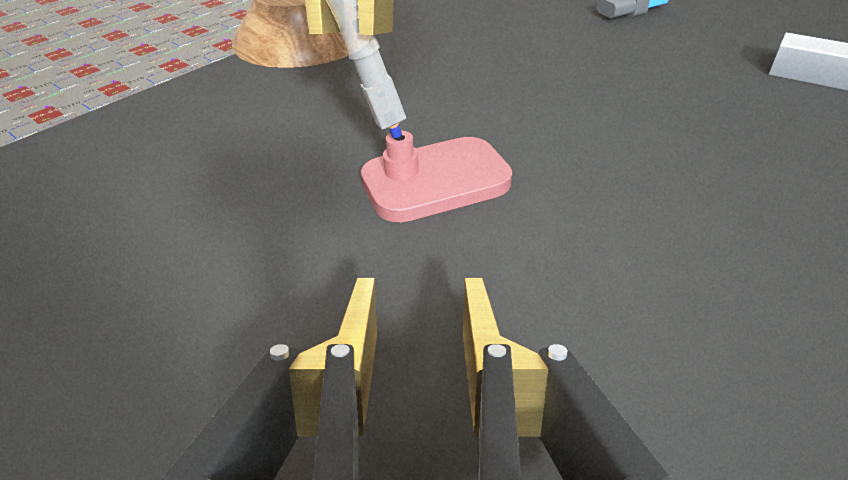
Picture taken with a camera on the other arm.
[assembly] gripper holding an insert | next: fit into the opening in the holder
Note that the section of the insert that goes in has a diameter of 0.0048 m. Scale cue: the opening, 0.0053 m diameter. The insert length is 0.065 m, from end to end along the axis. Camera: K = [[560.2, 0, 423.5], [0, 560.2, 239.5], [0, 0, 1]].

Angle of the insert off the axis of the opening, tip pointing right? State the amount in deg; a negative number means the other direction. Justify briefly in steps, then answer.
Tip at x=397, y=135
50 mm back along its center line: x=353, y=25
If it were straight, that would be at x=388, y=22
The difference has a component of 35.6 px left
At about 2.58 px/mm, that's 35.6 / 2.58 = 13.8 mm
Its upper end leans asin(13.8 / 50) = 16° that way, so its tip points right
Answer: +16
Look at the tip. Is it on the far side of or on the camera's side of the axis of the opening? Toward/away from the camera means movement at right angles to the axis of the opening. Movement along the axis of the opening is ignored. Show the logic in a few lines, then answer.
Tip at x=397, y=135, opening at x=399, y=137
Gap along the axis ≈ 2.9 mm
Pushed straight in, it lands at x=397, y=140
Its miss has a component of 3.2 px towards the camera
Scale that way ≈ 1.19 px/mm
Offset = 3.2 / 1.19 = 2.7 mm
Answer: Camera's side
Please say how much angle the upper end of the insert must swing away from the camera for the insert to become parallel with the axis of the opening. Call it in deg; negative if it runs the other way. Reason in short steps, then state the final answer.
If it were straight, the insert would be seen about 59° from end-on
It's seen about 66° from end-on
Its upper end leans 66 - 59 = 7° away from the camera, so its tip points towards the camera
Answer: -7
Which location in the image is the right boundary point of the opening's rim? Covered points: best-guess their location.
x=405, y=137
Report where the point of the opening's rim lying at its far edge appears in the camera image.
x=399, y=134
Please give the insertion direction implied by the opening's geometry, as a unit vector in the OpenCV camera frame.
[0.03, 0.74, 0.67]
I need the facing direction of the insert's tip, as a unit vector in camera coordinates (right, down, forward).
[0.31, 0.76, 0.58]
